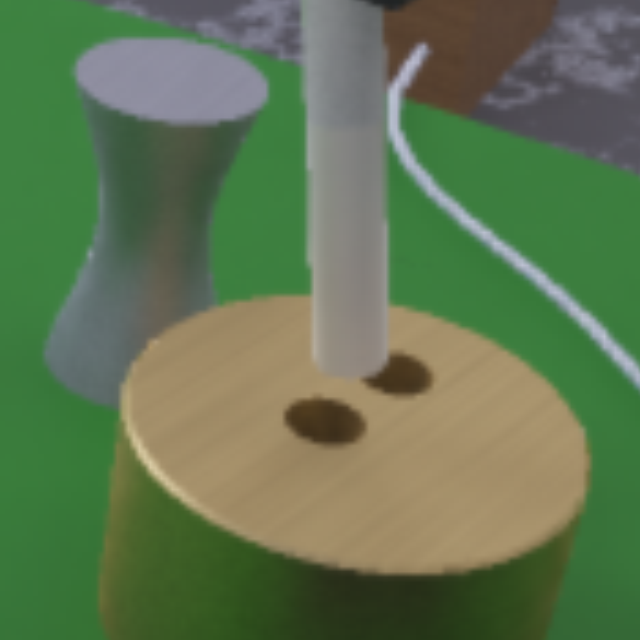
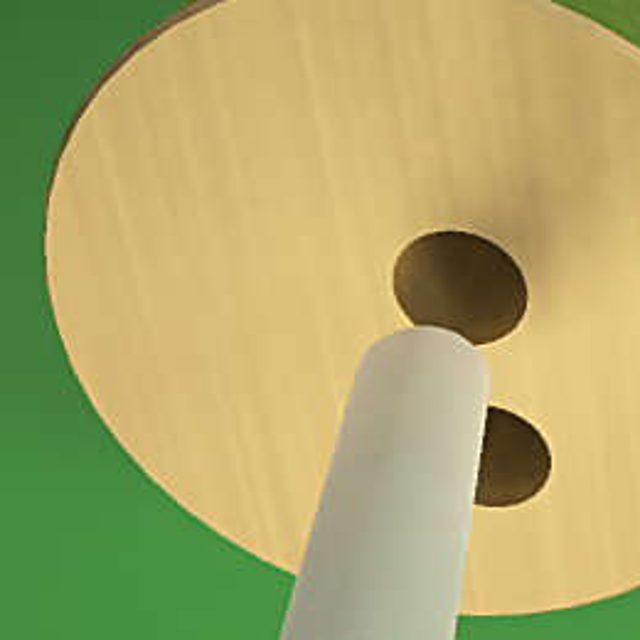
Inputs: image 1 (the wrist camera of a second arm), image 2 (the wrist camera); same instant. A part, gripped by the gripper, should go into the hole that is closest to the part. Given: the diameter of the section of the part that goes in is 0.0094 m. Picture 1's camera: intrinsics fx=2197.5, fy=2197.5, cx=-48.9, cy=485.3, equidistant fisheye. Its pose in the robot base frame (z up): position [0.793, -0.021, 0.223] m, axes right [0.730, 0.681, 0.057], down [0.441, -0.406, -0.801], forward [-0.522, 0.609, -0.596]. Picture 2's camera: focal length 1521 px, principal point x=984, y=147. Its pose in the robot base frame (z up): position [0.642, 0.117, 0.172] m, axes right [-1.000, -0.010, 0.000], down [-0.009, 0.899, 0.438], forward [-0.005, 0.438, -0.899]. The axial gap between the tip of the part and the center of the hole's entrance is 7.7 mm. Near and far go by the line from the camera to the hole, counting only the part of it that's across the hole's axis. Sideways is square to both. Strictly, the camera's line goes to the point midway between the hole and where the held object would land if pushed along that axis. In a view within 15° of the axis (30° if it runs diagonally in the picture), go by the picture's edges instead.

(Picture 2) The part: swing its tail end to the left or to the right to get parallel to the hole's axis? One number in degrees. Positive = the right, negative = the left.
-10

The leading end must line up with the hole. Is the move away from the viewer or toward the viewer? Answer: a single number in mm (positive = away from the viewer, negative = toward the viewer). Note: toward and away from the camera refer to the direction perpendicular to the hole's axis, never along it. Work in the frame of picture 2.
-2.5

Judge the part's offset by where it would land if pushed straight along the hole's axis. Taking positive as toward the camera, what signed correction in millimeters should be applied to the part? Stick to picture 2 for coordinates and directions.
+2.5 mm
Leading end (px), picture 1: x=350, y=363
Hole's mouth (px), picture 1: x=325, y=421
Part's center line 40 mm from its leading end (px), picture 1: x=343, y=54
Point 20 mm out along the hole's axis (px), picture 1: x=350, y=284
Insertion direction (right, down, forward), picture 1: [-0.06, 0.80, 0.60]
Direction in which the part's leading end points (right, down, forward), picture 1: [0.09, 0.87, 0.48]
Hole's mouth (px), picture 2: x=460, y=289
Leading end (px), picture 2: x=424, y=374
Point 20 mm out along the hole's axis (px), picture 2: x=366, y=447
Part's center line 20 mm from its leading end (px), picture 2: x=386, y=555
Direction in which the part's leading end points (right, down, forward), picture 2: [-0.20, -0.43, 0.88]
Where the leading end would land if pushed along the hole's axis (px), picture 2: x=457, y=318
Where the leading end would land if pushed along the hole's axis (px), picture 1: x=340, y=415

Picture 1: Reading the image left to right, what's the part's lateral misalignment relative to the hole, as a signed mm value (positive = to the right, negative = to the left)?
+1.8 mm
